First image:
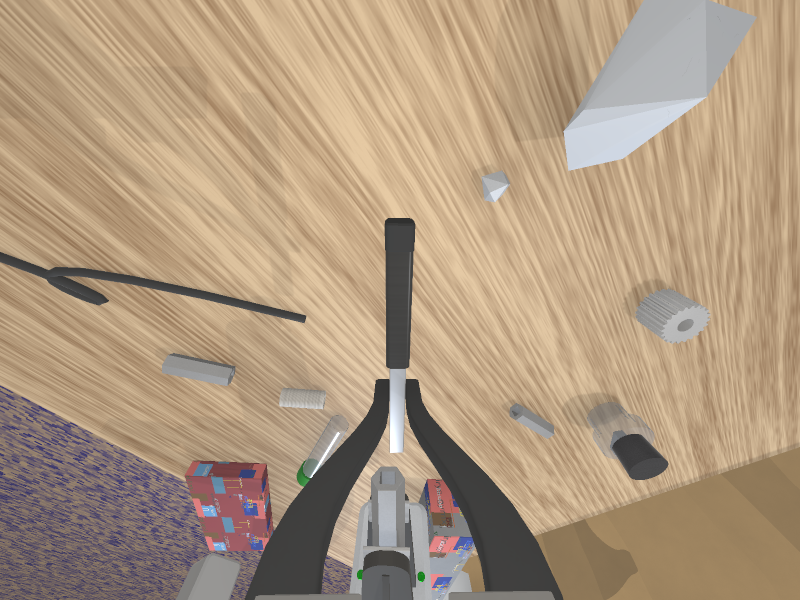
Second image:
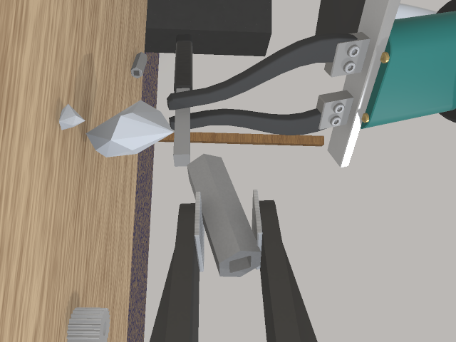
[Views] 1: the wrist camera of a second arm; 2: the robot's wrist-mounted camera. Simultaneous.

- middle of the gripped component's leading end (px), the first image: (387, 477)
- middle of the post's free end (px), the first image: (396, 446)
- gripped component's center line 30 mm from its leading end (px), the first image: (388, 532)
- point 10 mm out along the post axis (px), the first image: (396, 460)
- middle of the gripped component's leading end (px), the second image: (204, 167)
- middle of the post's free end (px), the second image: (181, 160)
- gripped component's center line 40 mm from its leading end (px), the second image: (237, 256)
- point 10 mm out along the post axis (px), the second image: (181, 178)
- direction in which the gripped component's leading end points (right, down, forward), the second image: [-0.29, -0.69, 0.67]
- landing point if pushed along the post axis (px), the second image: (204, 152)
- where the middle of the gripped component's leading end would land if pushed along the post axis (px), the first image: (387, 464)
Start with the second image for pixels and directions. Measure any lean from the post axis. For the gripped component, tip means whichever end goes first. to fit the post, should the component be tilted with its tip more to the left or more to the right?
right
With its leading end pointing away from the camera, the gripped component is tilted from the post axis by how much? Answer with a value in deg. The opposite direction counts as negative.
0
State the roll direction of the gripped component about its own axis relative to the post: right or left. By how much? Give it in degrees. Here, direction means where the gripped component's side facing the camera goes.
left, 2°
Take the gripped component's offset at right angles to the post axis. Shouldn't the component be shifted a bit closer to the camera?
No
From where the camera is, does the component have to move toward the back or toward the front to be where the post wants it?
back
